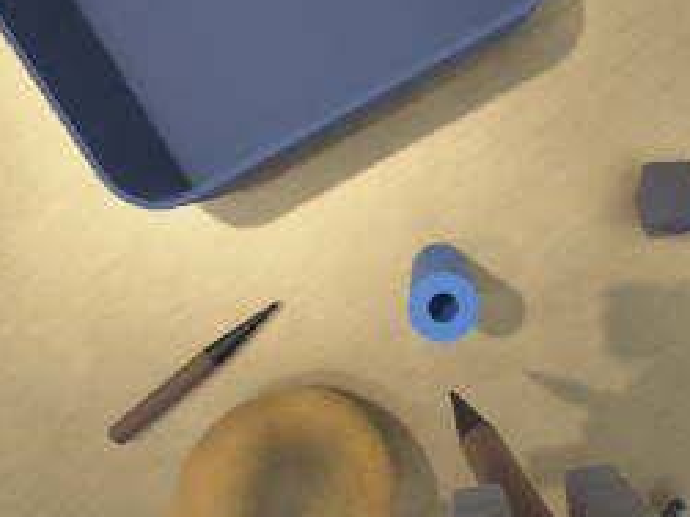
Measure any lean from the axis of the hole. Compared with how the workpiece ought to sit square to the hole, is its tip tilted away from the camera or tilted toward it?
Away from the camera

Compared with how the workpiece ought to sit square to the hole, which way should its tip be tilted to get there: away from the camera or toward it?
Toward it

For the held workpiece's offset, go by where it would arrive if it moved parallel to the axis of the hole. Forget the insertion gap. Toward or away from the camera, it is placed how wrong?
Too far away from the camera

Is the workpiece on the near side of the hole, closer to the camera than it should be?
No

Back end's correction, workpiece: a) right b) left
b

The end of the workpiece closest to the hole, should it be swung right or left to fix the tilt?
It should be swung right.

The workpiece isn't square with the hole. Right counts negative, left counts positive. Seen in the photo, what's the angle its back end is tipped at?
-9°
